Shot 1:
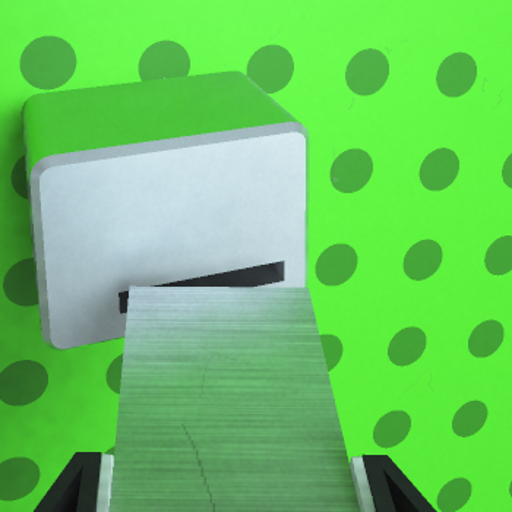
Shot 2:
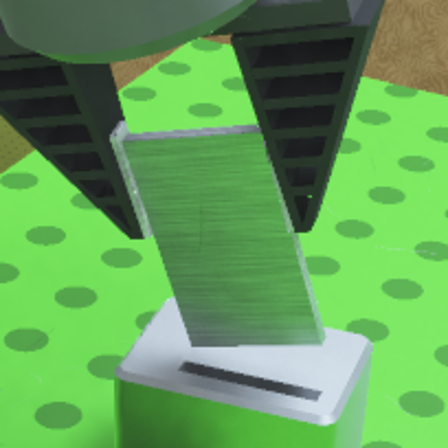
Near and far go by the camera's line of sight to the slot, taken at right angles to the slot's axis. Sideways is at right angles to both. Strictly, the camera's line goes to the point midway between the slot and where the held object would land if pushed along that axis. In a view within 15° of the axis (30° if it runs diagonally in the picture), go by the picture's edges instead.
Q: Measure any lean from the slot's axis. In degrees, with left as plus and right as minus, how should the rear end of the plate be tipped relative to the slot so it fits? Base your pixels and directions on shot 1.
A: -18°

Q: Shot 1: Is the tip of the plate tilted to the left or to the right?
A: The tip is tilted to the right.

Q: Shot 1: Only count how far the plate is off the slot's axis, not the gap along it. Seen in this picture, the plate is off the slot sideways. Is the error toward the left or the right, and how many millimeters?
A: Toward the right, 1.9 mm

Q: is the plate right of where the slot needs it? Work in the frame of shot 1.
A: yes

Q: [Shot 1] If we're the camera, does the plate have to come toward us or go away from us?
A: away from us

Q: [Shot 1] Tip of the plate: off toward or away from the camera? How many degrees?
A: Toward, 2°
